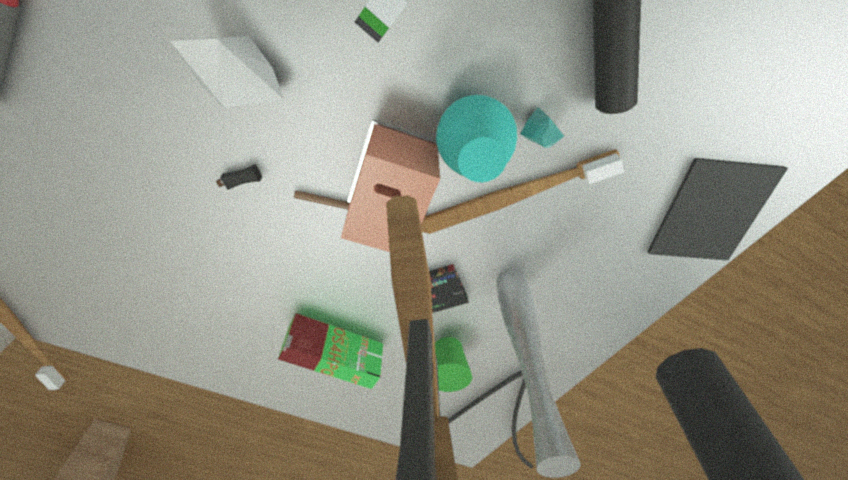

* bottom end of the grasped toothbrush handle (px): x=401, y=198
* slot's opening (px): x=387, y=191
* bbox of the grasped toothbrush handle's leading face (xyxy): [391, 195, 410, 201]
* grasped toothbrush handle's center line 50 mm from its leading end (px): x=409, y=270
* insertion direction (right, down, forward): [0.00, -0.58, 0.81]
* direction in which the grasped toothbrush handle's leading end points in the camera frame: [-0.11, -0.63, 0.77]
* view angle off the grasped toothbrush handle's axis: 34°
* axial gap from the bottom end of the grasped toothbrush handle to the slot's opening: 29.3 mm
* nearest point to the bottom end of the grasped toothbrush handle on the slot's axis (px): x=383, y=220
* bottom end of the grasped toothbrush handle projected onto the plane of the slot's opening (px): x=403, y=170
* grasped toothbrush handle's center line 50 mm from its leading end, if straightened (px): x=395, y=265

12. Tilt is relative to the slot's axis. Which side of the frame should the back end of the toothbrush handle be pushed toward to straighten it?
Left

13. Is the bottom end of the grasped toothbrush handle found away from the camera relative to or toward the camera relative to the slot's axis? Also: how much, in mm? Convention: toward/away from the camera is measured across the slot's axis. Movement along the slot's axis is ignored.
toward, 13.5 mm

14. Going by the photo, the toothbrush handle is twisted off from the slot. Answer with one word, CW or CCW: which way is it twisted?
CCW

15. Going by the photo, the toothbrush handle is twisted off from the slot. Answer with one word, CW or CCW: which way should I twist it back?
CW

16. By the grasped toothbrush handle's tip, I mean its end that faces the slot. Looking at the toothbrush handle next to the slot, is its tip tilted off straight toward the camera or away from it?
Its tip is tilted off toward the camera.

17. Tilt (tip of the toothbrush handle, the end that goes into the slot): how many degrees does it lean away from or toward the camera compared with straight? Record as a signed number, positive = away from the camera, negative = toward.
-3°

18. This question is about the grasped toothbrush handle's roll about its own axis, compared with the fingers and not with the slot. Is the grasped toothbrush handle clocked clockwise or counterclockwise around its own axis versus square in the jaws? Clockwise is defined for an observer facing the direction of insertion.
clockwise
